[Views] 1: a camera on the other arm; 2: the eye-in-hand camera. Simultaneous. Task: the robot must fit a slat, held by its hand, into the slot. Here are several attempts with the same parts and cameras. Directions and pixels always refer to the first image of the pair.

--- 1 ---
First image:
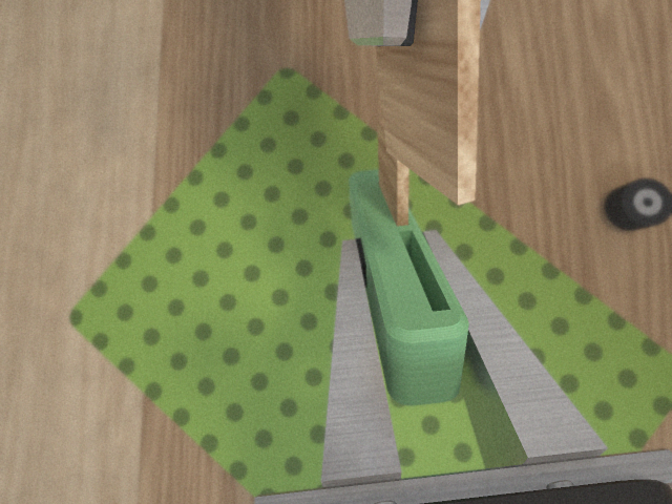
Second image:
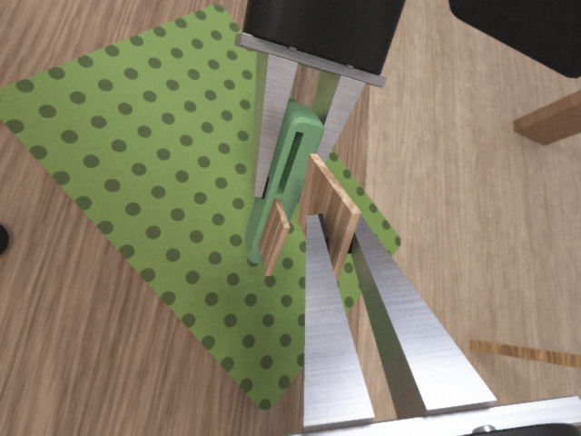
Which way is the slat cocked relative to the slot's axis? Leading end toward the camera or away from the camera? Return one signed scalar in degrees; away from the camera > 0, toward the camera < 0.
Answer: 1
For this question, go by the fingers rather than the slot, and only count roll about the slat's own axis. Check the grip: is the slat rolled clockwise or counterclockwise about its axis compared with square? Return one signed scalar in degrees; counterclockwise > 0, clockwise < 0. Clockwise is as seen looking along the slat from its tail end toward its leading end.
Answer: -12
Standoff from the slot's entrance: 30.2 mm

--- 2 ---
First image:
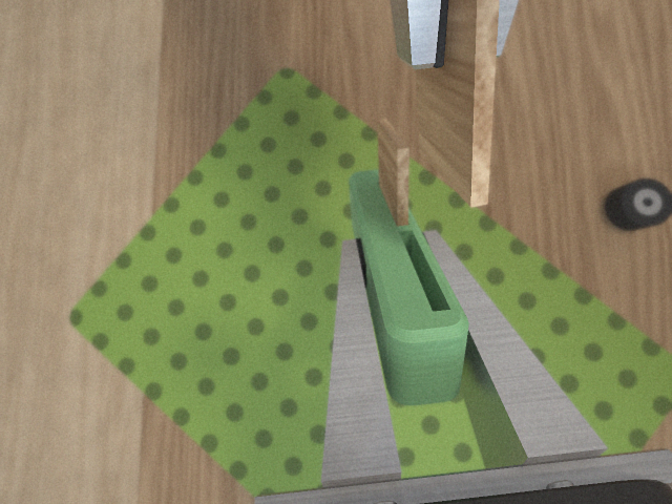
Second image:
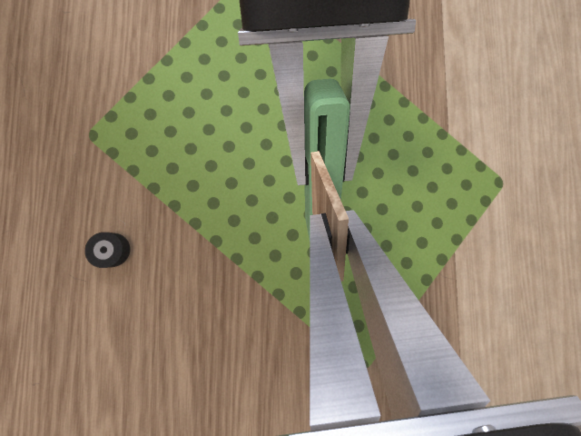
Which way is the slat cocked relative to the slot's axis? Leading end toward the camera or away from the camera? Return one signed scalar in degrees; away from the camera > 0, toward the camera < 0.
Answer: 1
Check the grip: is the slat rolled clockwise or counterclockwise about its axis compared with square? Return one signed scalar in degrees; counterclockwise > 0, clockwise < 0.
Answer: 0
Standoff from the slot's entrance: 26.0 mm

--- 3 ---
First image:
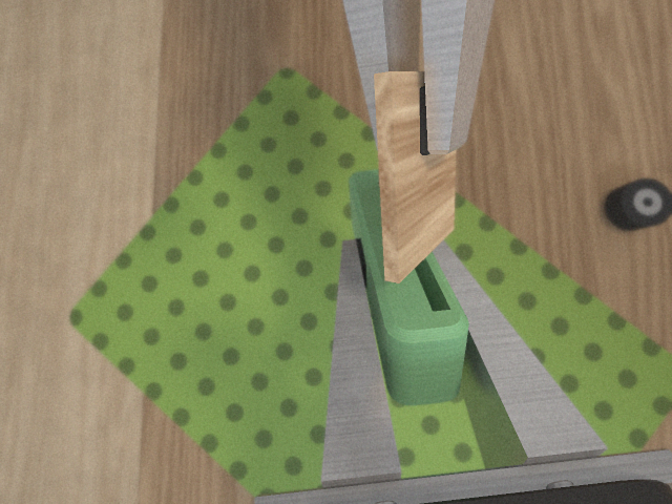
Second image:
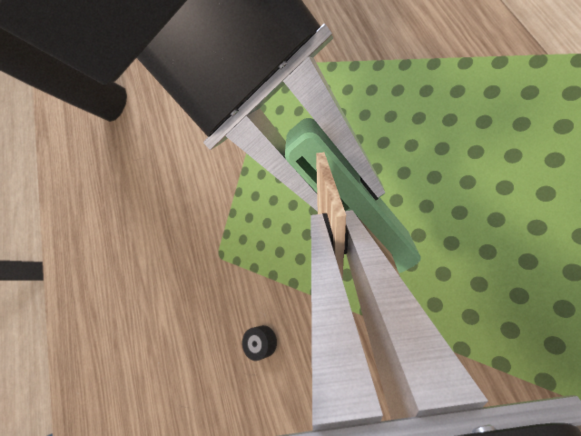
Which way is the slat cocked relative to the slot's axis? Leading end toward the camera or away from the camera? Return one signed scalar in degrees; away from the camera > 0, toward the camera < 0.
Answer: -10
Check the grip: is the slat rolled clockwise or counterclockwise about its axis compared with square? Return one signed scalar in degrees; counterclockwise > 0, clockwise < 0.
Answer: 0
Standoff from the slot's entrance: 6.7 mm
